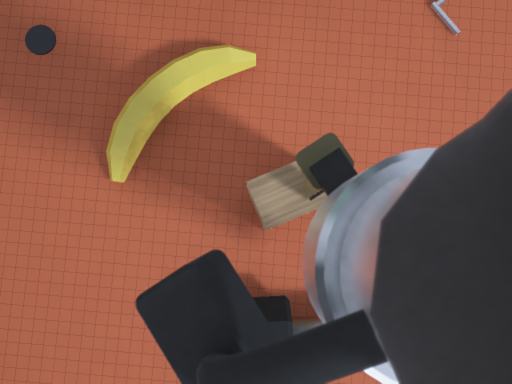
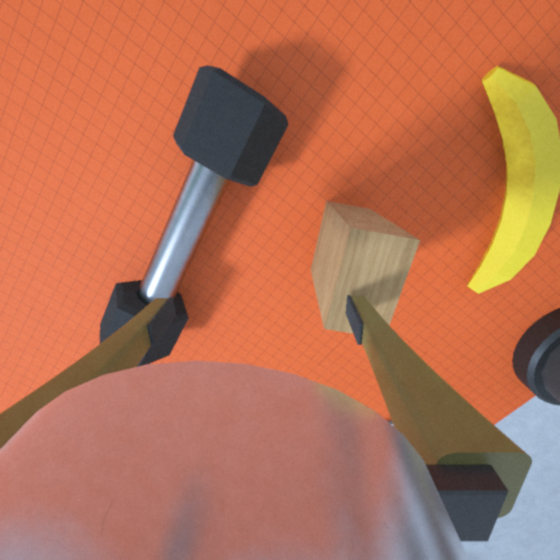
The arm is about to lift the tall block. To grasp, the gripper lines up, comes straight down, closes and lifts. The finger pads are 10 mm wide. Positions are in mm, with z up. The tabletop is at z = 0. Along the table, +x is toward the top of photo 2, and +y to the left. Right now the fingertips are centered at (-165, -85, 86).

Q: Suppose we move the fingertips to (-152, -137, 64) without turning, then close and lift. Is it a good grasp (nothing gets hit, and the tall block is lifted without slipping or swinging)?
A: Yes

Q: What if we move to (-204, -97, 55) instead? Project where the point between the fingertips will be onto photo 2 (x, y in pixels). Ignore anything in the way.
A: (284, 337)

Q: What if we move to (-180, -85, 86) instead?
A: (260, 331)
